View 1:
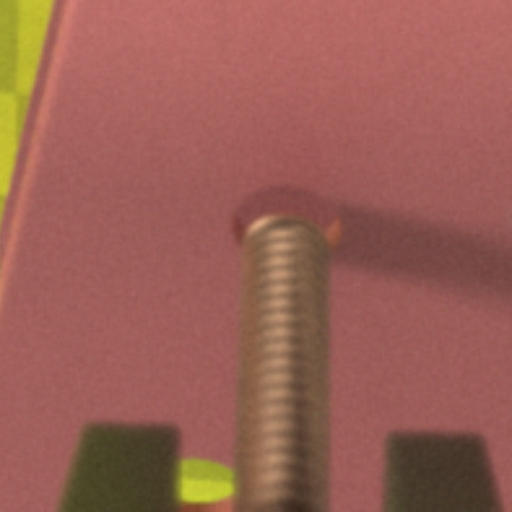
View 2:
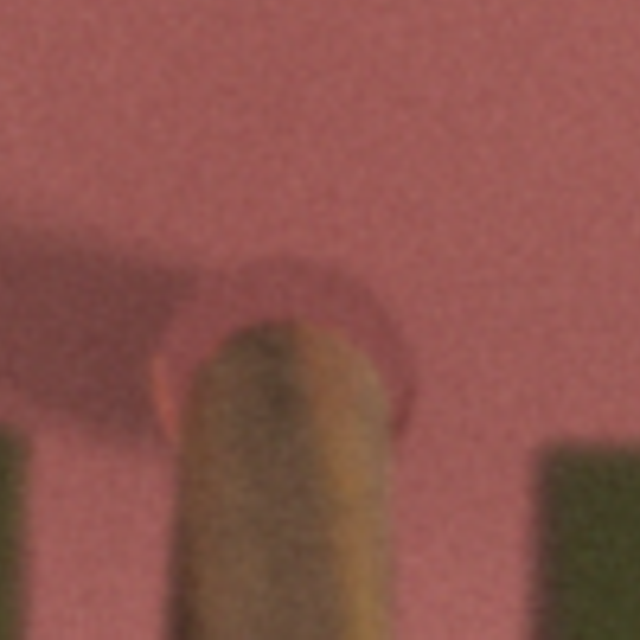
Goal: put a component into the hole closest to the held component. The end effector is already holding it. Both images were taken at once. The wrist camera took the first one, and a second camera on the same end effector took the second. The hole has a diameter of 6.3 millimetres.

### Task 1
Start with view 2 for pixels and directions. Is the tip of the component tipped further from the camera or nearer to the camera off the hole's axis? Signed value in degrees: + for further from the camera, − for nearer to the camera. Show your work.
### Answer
Tip at (284, 416)
10 mm back along its center line: (280, 576)
If it were straight, that would be at (280, 595)
The difference has a component of 19.1 px nearer to the camera
At about 43.88 px/mm, that's 19.1 / 43.88 = 0.4 mm
Its tail end leans asin(0.4 / 10) = 2° that way, so its tip points further from the camera
So: 2
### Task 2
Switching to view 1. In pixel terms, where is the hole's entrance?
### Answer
(286, 226)
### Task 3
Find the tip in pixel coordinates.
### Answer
(286, 241)
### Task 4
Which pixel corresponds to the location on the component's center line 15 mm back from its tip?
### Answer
(282, 457)
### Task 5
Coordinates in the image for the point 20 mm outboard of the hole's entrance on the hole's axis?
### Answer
(280, 508)
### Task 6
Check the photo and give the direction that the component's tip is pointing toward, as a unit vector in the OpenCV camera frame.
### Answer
[0.03, -0.57, 0.82]
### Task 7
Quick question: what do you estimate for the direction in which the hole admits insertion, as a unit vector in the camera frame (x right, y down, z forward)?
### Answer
[0.03, -0.53, 0.85]
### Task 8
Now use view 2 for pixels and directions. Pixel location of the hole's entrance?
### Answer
(286, 381)
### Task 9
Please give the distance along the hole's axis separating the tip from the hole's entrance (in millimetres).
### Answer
1.5 mm
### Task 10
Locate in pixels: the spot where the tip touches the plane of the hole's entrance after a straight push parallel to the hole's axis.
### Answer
(285, 391)
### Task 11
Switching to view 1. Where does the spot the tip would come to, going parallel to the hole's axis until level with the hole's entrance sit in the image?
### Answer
(286, 222)
